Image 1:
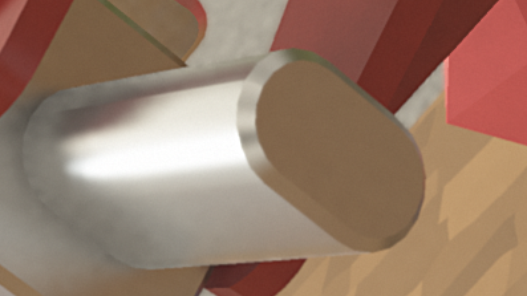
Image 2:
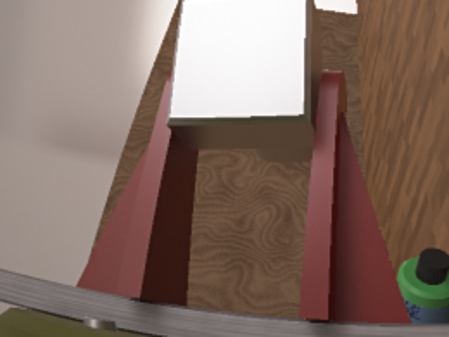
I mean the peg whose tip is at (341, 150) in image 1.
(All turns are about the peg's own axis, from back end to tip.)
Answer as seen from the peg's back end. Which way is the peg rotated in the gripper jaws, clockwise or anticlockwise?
anticlockwise

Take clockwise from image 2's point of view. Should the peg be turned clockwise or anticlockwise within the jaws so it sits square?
clockwise

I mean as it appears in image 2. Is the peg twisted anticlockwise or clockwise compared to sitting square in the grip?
anticlockwise
